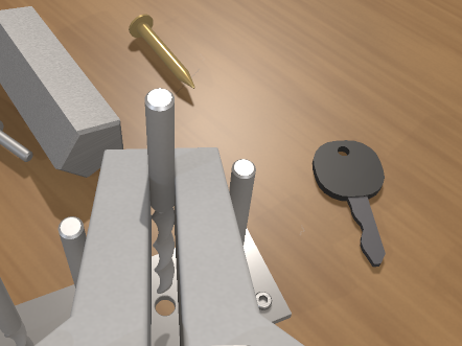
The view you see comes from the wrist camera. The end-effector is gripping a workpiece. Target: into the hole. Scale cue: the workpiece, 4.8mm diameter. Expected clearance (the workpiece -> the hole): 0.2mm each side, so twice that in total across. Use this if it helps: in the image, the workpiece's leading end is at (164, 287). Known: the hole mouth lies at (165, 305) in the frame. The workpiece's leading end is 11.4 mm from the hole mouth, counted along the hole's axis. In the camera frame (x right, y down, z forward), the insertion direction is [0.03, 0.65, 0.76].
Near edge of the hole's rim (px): (165, 315)
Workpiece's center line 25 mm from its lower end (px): (163, 237)
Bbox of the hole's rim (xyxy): [154, 295, 175, 315]
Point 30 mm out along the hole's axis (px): (162, 251)
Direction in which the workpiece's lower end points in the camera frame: [0.02, 0.65, 0.76]
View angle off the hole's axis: 22°
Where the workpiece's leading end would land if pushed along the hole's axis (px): (165, 305)
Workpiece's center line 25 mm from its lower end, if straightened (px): (162, 238)
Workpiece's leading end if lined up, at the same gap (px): (164, 287)
